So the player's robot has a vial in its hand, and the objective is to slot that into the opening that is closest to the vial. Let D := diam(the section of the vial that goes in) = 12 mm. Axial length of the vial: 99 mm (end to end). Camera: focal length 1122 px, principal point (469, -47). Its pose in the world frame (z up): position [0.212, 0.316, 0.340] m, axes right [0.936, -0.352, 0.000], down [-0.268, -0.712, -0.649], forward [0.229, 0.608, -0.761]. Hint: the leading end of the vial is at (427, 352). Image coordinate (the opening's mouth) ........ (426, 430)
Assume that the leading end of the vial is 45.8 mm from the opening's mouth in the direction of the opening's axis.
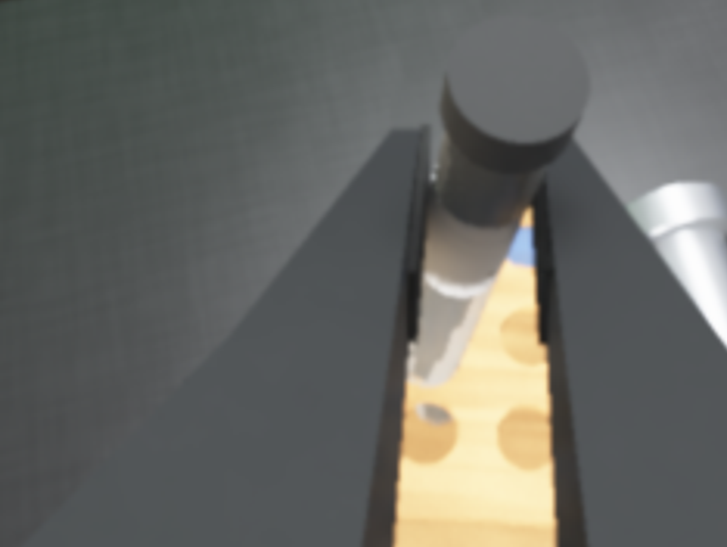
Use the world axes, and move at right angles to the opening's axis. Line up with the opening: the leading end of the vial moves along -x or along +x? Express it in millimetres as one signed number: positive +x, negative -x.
-1
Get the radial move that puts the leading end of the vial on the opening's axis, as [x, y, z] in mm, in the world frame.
[-0.9, 1.9, 0.0]
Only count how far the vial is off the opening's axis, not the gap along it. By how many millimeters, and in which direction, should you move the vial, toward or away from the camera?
2 mm away from the camera
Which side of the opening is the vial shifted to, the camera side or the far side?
The camera side, 2 mm.
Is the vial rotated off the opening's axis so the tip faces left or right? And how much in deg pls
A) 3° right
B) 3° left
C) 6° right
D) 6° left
D
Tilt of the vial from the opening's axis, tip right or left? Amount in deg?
6° left
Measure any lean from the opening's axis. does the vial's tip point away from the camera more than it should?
yes
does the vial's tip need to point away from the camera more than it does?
no
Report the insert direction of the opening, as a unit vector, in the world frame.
[0.00, 0.00, -1.00]
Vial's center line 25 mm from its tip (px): (442, 307)
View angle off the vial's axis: 16°
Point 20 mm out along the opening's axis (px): (423, 396)
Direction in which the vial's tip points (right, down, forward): [-0.12, 0.57, 0.81]
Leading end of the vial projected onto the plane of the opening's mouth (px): (433, 437)
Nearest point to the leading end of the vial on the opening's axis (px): (418, 344)
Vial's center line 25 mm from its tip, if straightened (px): (422, 291)
